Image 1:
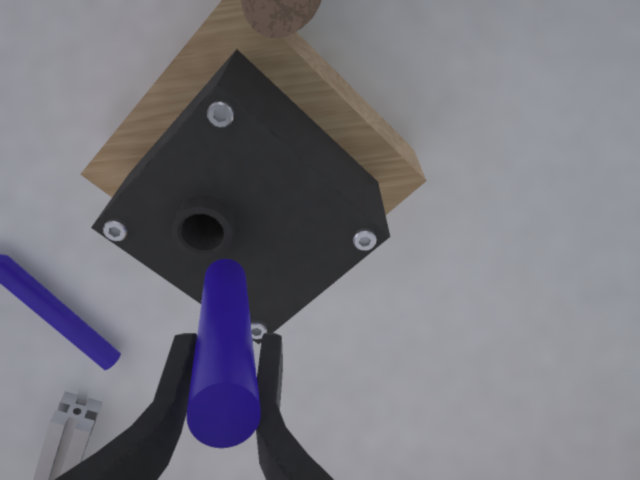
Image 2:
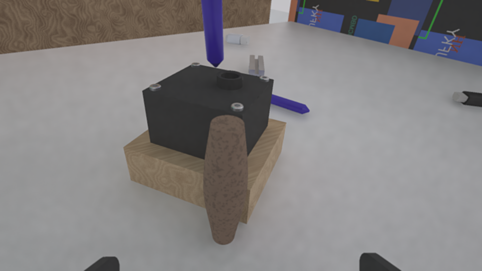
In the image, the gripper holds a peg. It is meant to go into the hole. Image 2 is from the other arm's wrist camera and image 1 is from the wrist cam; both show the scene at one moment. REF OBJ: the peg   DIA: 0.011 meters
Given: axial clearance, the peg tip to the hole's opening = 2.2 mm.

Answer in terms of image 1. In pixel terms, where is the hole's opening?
(201, 233)
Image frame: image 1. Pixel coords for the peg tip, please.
(225, 271)
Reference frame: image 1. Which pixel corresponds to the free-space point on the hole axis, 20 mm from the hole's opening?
(187, 275)
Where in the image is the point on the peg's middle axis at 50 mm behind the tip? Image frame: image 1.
(224, 343)
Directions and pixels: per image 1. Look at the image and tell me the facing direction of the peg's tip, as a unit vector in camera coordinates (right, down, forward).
[-0.16, -0.23, 0.96]
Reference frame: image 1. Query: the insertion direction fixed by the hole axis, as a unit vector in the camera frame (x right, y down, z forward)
[0.00, -0.53, 0.85]
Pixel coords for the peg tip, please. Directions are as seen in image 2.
(215, 66)
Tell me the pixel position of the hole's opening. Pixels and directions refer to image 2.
(229, 74)
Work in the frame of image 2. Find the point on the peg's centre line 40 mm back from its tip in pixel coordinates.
(211, 5)
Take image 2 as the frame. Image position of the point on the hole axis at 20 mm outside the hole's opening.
(231, 42)
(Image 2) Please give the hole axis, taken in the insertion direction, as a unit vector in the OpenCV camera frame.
[-0.06, 0.83, 0.55]
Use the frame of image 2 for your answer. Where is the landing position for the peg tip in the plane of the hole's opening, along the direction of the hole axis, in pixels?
(215, 69)
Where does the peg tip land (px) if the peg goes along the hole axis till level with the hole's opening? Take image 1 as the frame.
(226, 266)
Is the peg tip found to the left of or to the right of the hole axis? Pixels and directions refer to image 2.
Left
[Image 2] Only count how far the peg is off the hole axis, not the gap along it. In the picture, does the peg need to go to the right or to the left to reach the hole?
It needs to go to the right.
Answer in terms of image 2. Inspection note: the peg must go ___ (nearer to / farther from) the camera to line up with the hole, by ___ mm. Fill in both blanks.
Nearer to, 8.6 mm
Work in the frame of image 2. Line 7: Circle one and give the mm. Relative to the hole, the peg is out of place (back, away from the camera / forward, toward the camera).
Back, away from the camera, 8.6 mm
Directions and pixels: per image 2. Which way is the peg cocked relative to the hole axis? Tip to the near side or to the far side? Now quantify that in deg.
Far side, 20°
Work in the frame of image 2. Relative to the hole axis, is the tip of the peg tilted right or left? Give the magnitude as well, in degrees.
Right, 3°
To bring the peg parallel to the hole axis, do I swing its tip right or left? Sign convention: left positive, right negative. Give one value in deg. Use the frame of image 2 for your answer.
3
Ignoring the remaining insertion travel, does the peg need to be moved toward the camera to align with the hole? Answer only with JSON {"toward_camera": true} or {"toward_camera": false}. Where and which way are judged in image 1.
{"toward_camera": true}
